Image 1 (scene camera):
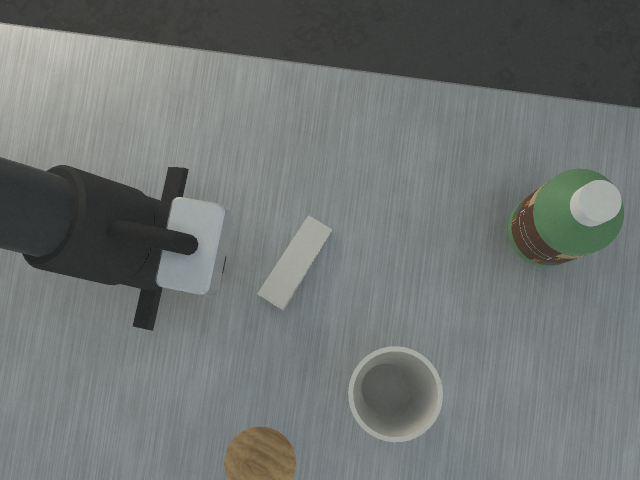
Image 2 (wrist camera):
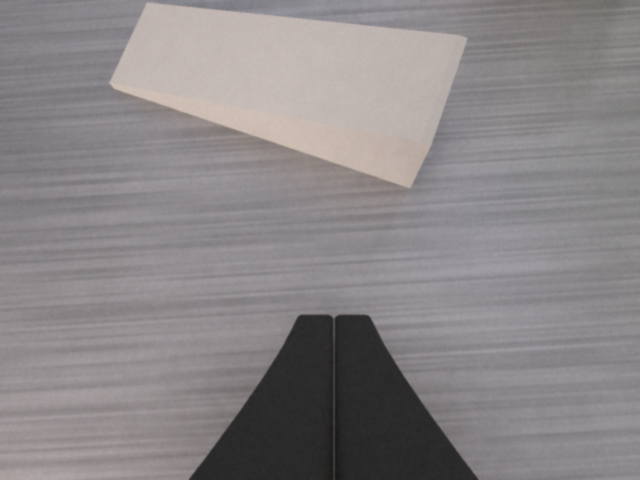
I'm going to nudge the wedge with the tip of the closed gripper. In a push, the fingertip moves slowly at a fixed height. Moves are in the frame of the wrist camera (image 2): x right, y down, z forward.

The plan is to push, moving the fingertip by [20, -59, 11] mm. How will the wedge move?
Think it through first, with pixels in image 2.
The push goes from [333, 329] to [424, 49].
In image 2, it goes mostly up.
The center of mass is at [313, 90]. Projected to the push's height, it's at [312, 77].
The push's line passes right of the center of mass.
Pushing up, right of the center of mass, turns it counterclockwise.
Answer: It slides, and turns counterclockwise by about 40° (seen from above).
